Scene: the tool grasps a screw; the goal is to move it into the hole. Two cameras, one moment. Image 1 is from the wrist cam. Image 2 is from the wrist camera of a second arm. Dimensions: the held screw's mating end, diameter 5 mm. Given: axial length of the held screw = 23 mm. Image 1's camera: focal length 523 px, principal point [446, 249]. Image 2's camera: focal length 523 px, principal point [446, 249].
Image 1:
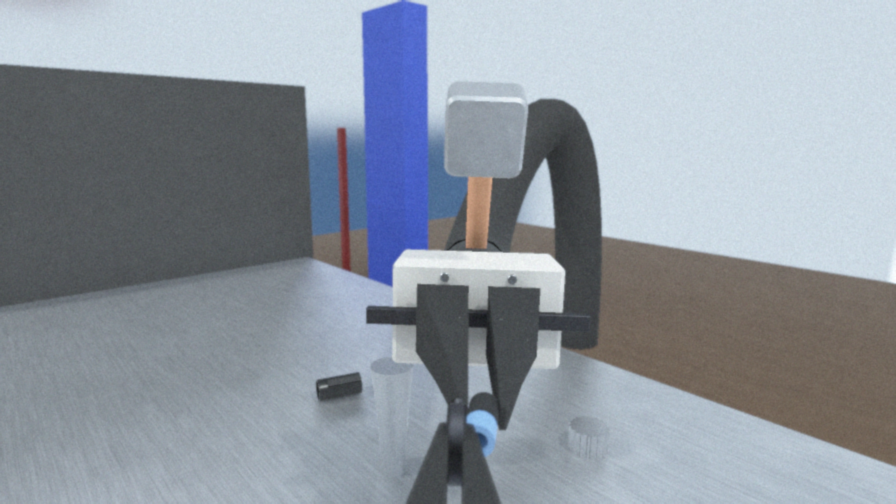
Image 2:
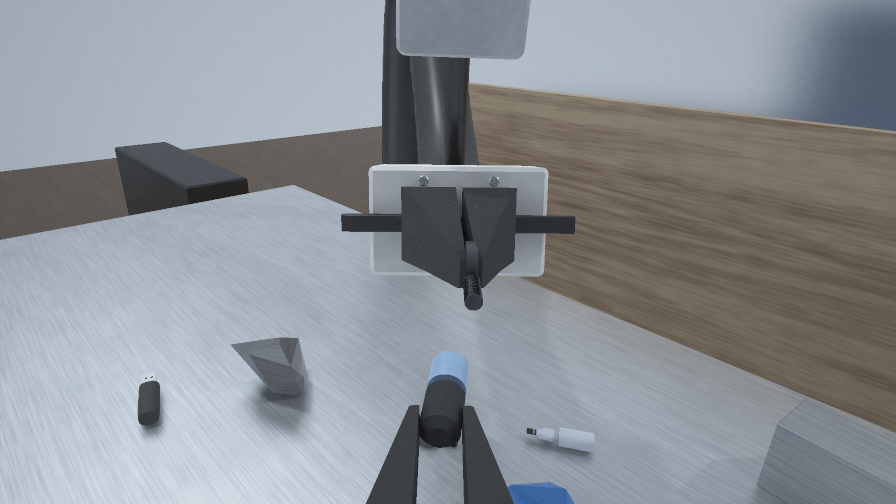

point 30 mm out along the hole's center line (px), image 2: [461, 303]
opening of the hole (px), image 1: [477, 441]
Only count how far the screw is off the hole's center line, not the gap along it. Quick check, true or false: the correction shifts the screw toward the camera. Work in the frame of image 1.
False
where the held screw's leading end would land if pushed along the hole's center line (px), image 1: [461, 392]
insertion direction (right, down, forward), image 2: [-0.11, 0.44, -0.89]
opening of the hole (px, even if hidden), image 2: [450, 366]
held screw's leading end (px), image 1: [456, 407]
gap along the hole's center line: 9.0 mm
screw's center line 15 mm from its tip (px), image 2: [470, 275]
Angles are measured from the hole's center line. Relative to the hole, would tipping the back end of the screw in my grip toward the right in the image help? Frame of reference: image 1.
No
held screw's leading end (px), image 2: [473, 303]
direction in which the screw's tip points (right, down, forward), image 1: [0.03, -0.17, 0.99]
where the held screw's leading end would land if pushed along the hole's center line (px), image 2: [471, 322]
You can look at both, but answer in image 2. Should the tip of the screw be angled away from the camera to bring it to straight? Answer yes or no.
yes
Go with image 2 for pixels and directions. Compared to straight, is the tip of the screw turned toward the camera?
Yes
